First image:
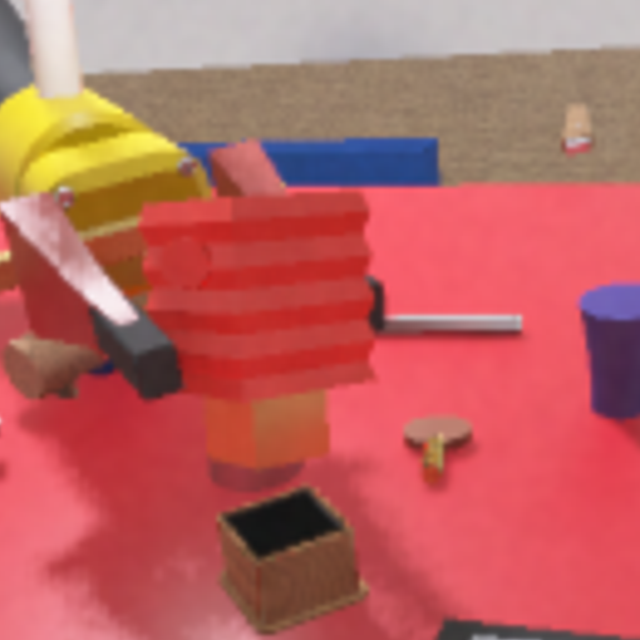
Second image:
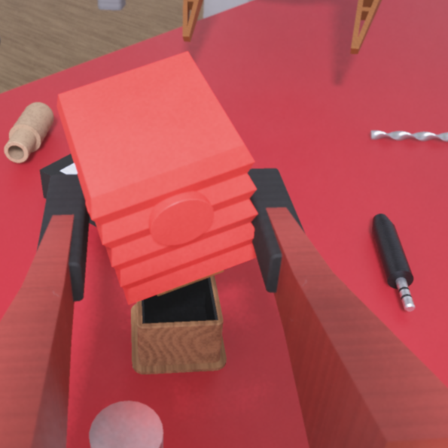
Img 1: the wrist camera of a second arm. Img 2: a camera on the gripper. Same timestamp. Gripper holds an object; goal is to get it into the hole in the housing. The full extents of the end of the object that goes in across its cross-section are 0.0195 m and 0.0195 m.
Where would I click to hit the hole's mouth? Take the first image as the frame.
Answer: [282, 522]
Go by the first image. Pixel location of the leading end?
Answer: [268, 457]
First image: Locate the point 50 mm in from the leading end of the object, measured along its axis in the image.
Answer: [252, 221]
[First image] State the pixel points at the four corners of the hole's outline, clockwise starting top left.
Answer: [224, 516], [304, 489], [342, 528], [259, 558]
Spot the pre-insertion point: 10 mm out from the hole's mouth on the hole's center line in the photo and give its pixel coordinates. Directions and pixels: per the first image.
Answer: [277, 484]
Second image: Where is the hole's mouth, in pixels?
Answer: [177, 294]
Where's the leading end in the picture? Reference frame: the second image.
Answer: [179, 258]
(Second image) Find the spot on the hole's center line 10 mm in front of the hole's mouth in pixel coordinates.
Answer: [178, 270]
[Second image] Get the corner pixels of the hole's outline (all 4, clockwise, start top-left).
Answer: [142, 273], [206, 270], [215, 318], [144, 321]
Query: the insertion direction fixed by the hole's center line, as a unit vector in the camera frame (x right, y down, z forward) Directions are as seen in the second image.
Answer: [-0.01, 0.82, 0.58]
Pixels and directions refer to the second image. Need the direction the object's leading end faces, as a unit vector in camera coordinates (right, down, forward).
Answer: [0.15, 0.62, 0.77]
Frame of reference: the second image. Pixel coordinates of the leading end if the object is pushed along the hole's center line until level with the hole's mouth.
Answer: [178, 299]
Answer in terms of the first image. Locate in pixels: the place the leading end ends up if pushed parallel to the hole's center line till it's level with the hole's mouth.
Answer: [278, 519]
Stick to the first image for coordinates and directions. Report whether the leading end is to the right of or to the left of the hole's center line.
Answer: Left
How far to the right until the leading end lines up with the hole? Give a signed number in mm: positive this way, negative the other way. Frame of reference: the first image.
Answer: 0.9
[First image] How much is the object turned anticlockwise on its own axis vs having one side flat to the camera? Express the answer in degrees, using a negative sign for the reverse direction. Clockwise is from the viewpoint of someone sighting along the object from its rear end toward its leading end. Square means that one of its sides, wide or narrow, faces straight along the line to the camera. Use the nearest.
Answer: 34
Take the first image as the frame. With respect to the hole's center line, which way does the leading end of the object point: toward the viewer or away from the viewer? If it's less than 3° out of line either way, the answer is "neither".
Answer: Toward
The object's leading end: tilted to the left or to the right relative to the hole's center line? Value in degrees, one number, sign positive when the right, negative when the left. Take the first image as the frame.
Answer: -5
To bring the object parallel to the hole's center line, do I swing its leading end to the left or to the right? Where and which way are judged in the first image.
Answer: Right
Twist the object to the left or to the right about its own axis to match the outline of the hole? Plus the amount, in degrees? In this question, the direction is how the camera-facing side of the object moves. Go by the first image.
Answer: Left, 13°
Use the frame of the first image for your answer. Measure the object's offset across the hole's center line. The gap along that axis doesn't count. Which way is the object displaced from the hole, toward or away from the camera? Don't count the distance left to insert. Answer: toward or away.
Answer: away
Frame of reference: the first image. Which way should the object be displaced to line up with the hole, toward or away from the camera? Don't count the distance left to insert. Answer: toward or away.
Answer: toward
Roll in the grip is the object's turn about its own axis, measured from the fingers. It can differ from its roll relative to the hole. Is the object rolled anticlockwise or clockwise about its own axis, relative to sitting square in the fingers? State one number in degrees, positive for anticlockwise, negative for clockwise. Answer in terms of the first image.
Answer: 15
